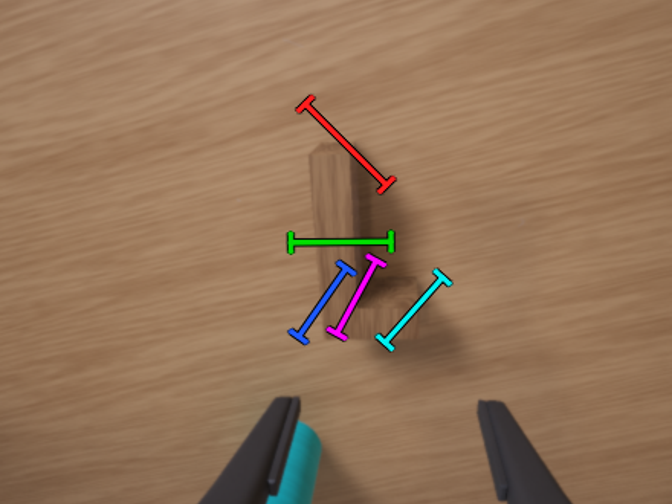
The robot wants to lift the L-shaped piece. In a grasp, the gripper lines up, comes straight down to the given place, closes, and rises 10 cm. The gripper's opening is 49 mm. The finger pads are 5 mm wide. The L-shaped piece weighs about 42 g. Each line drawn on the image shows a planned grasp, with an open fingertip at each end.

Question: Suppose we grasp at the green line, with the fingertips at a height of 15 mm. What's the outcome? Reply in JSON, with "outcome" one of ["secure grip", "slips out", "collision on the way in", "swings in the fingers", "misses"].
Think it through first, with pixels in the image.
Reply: Open fingertips: (290, 242) and (391, 241)
Way in: clear.
The fingers overlap it by 20 mm from their tips.
Width at the pads: 16 mm
Once gripped, the pads press on it head-on.
Weight: about 42 g
Center of mass: (352, 257), 9 mm horizontally from the middle of where it's gripped
The pads can hold that.
Answer: {"outcome": "secure grip"}
